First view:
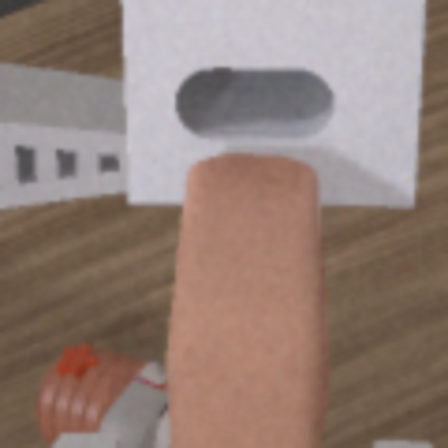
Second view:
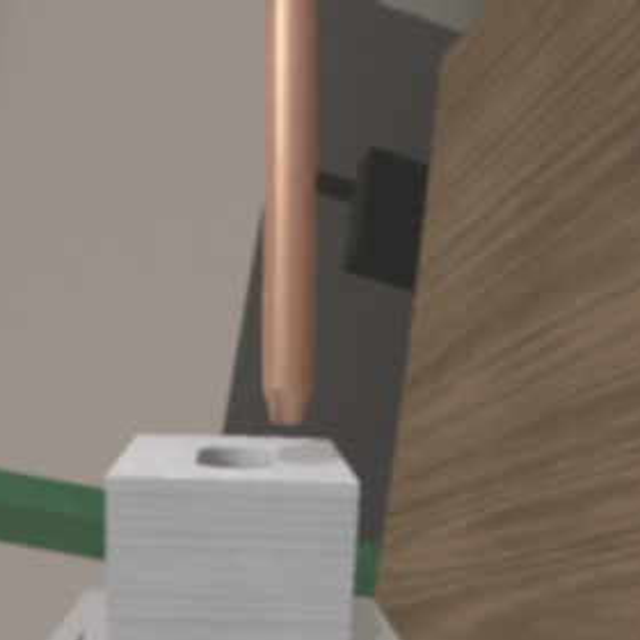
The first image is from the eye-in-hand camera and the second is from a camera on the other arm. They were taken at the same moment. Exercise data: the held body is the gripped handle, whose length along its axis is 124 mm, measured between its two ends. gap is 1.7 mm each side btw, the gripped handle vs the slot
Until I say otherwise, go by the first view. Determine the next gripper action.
Shift the gripped handle 6 mm toward the viewer. Then push it straight in.
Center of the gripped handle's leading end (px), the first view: (252, 167)
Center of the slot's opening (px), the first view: (254, 104)
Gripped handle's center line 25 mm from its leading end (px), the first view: (250, 272)
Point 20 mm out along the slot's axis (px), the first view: (252, 182)
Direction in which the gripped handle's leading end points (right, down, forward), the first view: [0.03, -0.61, 0.79]
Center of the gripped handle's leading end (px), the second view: (286, 419)
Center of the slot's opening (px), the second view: (235, 456)
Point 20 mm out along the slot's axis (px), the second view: (240, 281)
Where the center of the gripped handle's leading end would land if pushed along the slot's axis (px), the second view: (284, 458)
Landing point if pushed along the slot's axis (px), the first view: (253, 150)
